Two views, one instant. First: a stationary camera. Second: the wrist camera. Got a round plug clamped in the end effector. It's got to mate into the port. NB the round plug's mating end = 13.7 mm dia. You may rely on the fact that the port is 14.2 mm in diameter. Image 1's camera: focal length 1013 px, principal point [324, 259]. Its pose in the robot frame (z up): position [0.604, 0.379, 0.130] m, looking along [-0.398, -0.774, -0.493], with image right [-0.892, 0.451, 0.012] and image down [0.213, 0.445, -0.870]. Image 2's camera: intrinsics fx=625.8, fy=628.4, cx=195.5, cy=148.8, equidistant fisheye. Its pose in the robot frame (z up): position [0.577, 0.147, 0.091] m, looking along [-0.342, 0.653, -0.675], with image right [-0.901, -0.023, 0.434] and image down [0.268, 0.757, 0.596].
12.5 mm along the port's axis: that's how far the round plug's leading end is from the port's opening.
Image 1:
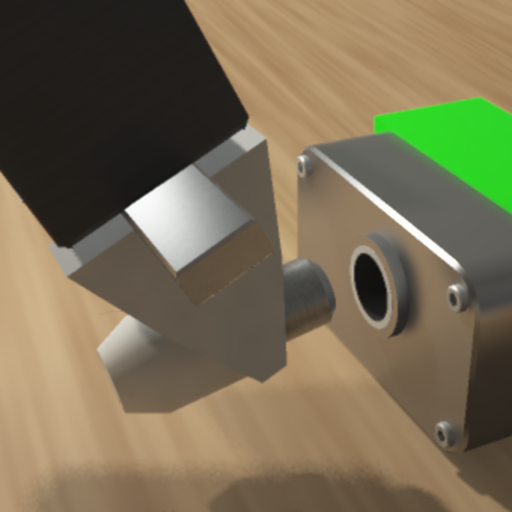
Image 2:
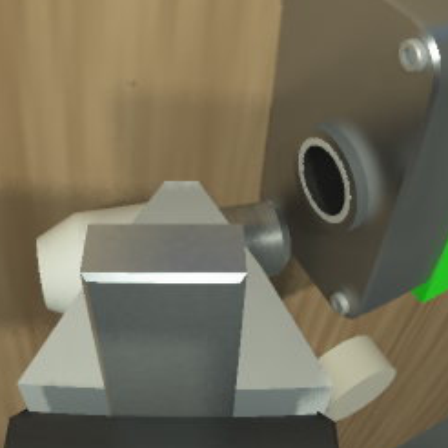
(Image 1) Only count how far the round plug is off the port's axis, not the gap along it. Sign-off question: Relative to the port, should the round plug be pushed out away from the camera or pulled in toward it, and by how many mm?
Out away from the camera, 6.5 mm
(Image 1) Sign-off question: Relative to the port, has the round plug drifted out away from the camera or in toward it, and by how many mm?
In toward the camera, 6.5 mm
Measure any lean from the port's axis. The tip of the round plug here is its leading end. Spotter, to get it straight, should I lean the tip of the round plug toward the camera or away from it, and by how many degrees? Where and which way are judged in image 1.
Away from the camera, 7°
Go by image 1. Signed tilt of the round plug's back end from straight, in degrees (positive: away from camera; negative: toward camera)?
+7°
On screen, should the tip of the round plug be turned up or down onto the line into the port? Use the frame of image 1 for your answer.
down
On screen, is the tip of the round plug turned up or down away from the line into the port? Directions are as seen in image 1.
up
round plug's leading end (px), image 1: [323, 285]
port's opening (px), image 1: [370, 287]
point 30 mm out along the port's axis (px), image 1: [231, 322]
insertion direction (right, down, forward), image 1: [0.89, -0.21, 0.40]
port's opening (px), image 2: [323, 180]
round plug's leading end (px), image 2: [281, 235]
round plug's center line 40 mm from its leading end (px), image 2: [60, 270]
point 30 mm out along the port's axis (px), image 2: [181, 230]
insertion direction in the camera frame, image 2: [0.90, -0.27, 0.34]
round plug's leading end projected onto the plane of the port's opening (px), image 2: [336, 214]
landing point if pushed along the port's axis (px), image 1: [381, 271]
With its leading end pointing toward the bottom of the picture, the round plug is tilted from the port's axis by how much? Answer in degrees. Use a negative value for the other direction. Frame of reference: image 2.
10
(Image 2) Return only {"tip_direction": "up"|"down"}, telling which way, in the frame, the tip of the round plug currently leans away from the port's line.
{"tip_direction": "down"}
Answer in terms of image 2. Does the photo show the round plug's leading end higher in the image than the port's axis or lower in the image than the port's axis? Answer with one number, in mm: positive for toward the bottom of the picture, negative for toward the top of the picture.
6.9
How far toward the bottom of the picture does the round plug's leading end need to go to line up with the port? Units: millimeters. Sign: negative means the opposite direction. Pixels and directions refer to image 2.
-6.9
